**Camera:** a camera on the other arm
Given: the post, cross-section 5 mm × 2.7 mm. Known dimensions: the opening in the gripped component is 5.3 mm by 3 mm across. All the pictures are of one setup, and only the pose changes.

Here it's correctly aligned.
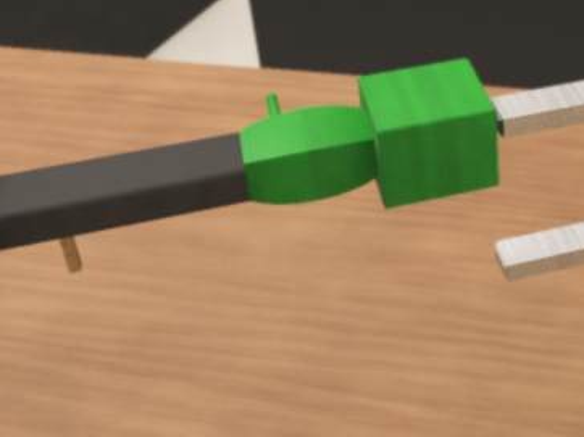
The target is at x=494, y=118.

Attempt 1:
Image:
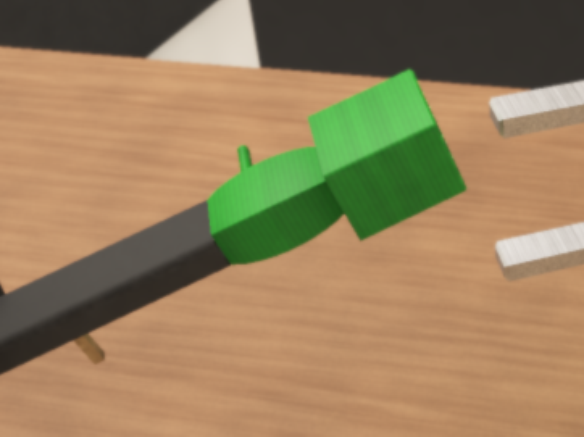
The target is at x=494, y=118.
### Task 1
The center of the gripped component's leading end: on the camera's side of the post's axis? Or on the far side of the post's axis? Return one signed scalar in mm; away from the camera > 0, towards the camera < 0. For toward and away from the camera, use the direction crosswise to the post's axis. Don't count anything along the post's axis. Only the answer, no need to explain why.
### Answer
0

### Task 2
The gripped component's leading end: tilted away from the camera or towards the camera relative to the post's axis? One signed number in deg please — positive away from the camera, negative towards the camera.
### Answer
-10

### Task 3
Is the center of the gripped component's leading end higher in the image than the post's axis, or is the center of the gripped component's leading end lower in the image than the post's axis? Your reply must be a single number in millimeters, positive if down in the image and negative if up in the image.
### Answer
0
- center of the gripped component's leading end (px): x=439, y=128

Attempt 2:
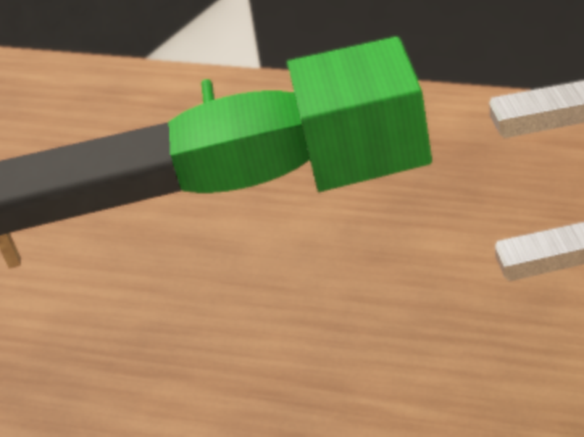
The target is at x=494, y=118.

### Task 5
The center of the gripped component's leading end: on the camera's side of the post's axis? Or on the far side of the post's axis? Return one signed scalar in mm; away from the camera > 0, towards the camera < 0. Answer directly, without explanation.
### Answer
1

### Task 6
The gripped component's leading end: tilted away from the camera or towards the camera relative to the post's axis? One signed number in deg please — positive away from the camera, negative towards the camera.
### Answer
-2

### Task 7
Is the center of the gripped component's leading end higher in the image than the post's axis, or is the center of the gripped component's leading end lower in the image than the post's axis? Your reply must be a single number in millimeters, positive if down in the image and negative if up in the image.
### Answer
-4
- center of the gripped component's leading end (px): x=415, y=99

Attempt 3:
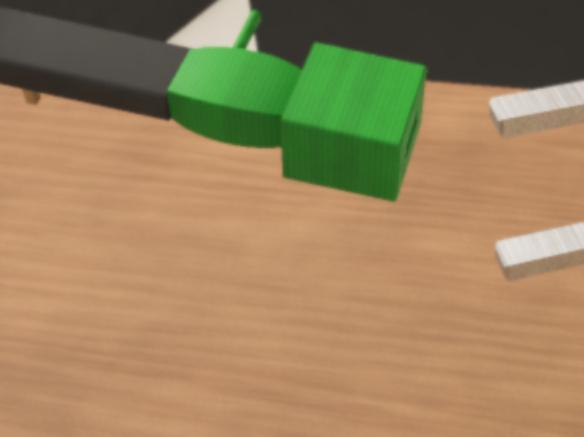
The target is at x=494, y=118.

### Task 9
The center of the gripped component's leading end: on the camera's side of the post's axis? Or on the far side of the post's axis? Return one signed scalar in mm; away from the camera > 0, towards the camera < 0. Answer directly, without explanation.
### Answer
0

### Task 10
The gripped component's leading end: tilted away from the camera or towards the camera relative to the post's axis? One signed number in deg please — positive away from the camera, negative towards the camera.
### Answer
-15

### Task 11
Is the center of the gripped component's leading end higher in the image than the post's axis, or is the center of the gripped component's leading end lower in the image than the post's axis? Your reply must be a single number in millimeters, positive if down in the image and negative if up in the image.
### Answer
0
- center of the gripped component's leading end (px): x=411, y=134

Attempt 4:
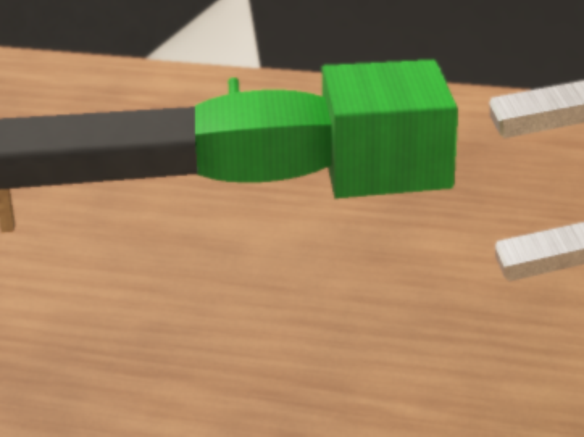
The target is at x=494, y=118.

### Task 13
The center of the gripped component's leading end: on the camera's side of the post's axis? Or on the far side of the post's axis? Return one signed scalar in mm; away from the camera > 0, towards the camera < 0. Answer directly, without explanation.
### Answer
-1

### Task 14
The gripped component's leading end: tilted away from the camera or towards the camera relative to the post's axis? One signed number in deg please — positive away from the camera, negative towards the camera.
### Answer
2

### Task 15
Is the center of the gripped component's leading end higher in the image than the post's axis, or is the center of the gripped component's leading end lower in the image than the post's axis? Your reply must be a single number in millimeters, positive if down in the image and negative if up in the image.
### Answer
-1
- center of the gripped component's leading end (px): x=445, y=122

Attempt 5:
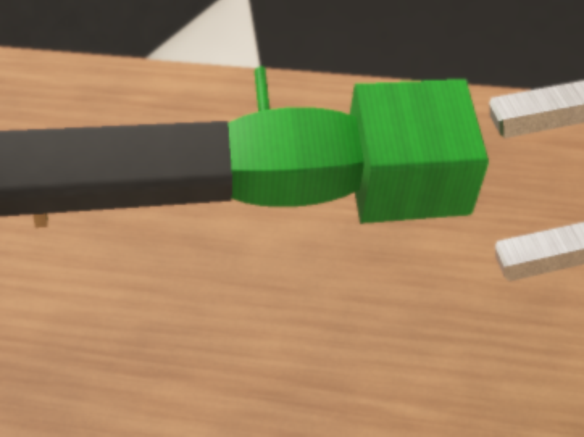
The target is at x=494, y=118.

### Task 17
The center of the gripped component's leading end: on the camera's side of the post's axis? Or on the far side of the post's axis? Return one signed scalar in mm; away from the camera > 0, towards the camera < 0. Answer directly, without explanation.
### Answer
2

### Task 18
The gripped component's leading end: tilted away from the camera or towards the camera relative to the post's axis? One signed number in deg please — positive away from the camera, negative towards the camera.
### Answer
5

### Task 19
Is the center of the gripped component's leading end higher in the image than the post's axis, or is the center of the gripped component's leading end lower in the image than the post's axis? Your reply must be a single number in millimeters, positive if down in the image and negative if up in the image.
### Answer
3
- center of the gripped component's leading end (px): x=469, y=147

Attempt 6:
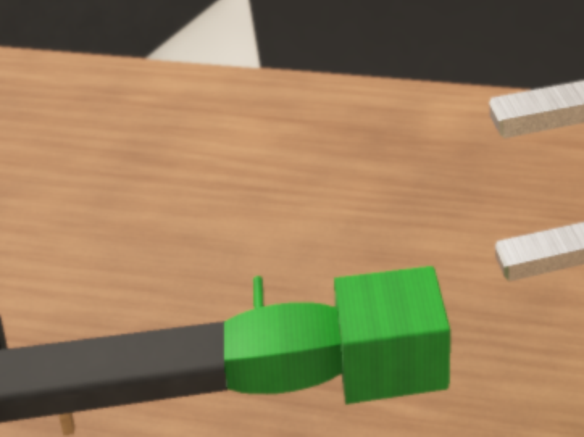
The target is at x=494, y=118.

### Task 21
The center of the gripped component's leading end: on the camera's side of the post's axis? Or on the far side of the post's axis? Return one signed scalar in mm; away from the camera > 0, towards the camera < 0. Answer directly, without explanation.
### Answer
21

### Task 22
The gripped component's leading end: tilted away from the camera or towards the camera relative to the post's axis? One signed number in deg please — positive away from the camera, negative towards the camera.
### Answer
0

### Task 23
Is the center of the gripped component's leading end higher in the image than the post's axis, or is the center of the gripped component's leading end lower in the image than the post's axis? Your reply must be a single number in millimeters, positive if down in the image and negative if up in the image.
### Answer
24
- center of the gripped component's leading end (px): x=441, y=326

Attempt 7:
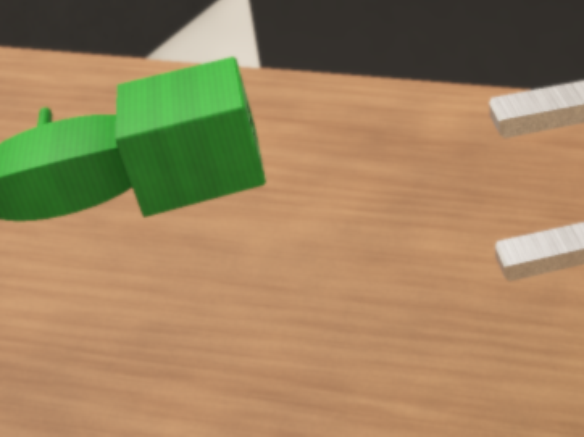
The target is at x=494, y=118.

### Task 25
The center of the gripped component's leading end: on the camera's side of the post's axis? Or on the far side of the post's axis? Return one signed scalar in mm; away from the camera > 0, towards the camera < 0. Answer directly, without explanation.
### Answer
2

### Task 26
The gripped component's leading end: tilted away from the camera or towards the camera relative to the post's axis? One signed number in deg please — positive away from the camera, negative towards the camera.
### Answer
-2

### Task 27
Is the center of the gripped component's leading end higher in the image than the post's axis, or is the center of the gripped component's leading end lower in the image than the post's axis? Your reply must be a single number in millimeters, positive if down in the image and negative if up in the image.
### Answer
-5
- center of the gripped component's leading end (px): x=250, y=118
